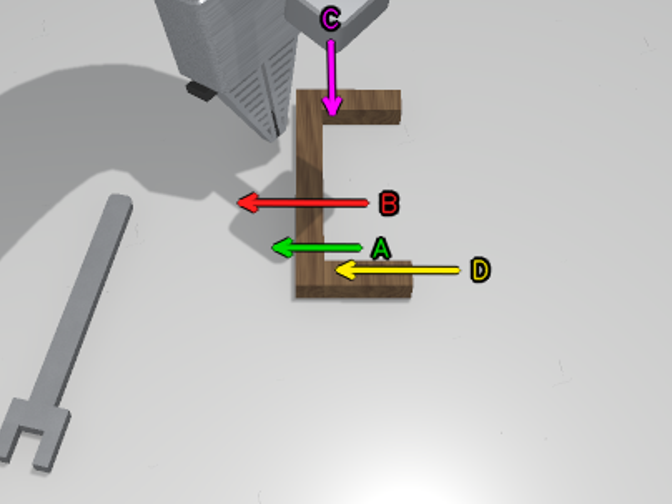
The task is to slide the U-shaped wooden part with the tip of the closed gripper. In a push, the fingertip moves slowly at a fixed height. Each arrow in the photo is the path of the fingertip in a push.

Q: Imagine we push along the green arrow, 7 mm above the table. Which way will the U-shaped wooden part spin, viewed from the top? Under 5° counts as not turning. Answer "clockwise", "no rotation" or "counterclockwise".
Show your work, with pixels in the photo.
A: The push goes from (358, 247) to (276, 247).
In the photo, it goes mostly left.
The center of mass is at (331, 188).
The push's line passes below the center of mass.
Pushing left, below the center of mass, turns it clockwise.
Answer: clockwise
